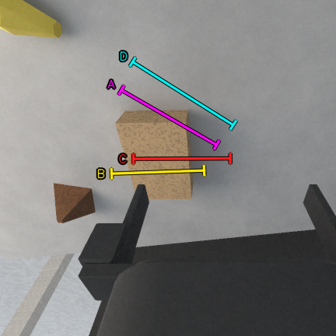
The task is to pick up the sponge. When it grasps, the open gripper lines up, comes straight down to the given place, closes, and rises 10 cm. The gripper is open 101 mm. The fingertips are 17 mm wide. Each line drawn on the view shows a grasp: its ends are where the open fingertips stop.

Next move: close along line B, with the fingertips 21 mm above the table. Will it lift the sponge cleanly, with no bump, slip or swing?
Yes
